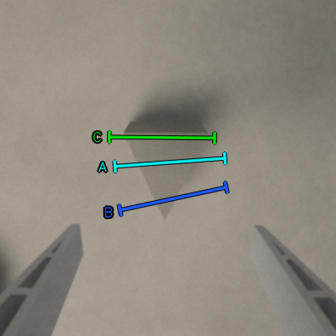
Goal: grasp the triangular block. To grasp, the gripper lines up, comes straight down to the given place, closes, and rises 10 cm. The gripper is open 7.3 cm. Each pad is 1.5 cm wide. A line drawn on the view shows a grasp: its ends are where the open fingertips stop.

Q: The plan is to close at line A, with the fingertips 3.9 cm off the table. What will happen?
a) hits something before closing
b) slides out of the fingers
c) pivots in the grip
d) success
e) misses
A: d
